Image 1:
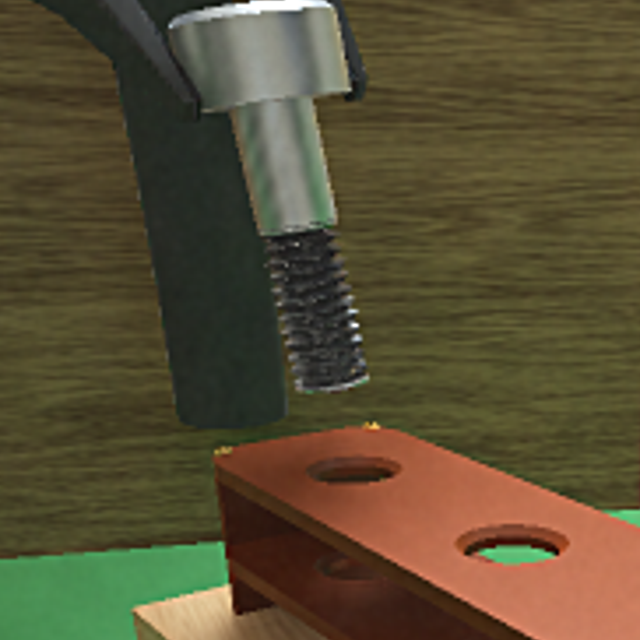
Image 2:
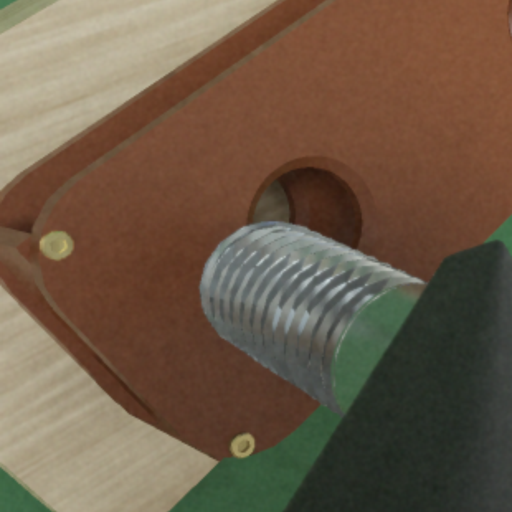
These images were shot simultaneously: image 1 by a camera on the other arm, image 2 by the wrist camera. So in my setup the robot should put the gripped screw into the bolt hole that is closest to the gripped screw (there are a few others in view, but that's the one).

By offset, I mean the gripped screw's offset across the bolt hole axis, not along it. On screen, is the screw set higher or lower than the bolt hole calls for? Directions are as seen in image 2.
lower

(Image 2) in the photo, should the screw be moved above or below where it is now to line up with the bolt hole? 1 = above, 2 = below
1

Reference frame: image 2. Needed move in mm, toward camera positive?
-16 mm

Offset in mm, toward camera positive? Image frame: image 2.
16 mm

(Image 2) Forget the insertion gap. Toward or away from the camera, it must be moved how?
Away from the camera

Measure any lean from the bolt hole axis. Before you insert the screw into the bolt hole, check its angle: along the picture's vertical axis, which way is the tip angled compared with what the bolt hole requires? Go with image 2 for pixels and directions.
Up

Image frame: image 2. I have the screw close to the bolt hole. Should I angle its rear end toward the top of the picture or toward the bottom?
Top

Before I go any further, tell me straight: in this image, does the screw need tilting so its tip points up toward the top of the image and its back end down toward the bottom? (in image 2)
No
